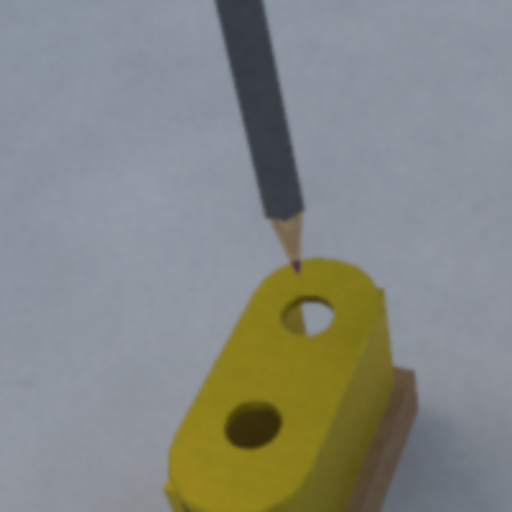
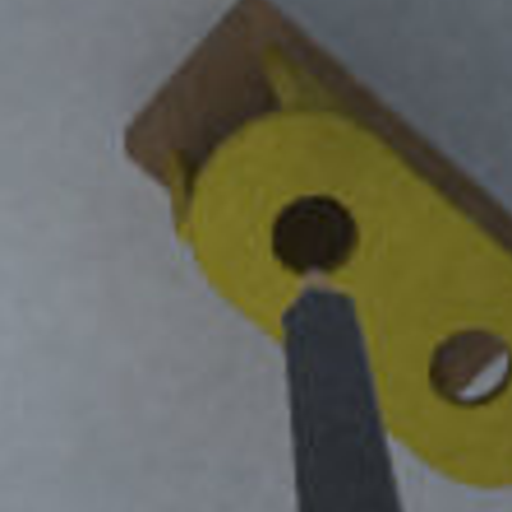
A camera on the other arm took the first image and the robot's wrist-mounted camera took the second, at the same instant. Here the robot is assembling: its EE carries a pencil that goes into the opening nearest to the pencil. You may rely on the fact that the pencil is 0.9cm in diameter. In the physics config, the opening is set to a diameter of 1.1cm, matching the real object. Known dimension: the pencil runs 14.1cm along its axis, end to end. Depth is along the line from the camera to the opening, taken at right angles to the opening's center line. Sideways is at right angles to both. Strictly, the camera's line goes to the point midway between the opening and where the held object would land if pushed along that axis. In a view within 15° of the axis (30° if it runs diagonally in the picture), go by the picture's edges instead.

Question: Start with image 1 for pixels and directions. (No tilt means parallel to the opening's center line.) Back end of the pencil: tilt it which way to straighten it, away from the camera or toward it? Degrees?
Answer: Toward the camera, 5°
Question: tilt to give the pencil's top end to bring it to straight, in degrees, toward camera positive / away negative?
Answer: +5°
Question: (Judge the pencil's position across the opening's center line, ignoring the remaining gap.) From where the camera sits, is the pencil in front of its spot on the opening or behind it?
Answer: behind
